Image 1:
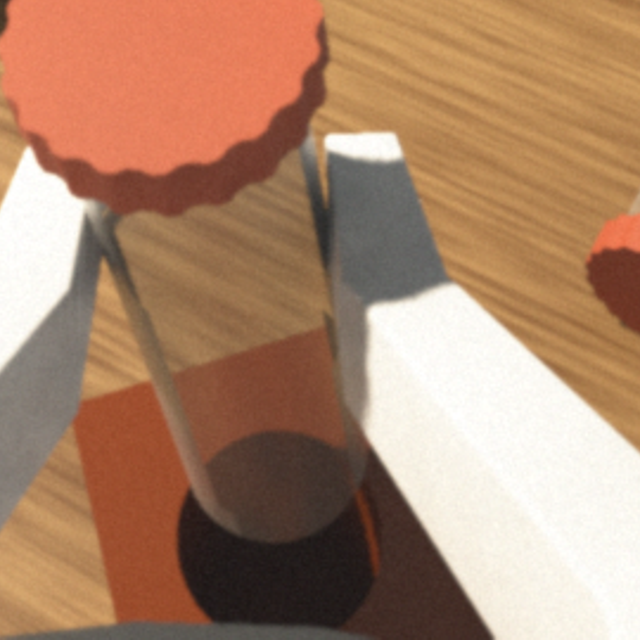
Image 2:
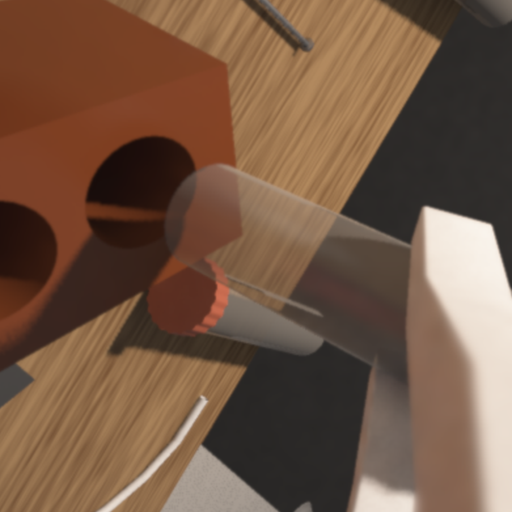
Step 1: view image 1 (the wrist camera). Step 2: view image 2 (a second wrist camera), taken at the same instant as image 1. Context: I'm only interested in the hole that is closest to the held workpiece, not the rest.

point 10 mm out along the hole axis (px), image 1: (278, 506)
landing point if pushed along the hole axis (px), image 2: (169, 190)
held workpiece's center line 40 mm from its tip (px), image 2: (353, 286)
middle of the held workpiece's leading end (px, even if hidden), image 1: (277, 448)
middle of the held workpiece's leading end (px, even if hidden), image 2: (207, 214)
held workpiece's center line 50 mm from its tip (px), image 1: (222, 253)
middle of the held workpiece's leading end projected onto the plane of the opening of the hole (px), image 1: (278, 484)
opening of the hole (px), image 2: (145, 194)
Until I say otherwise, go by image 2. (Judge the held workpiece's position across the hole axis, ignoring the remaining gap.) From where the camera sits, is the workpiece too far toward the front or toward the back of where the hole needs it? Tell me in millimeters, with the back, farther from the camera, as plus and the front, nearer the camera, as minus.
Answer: +4.9 mm
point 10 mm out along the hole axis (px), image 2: (175, 214)
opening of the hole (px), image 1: (279, 534)
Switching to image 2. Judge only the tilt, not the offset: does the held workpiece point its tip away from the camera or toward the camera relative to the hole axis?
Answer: away
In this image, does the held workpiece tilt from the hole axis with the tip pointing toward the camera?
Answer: no
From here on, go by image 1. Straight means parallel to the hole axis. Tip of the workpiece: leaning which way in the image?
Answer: Right
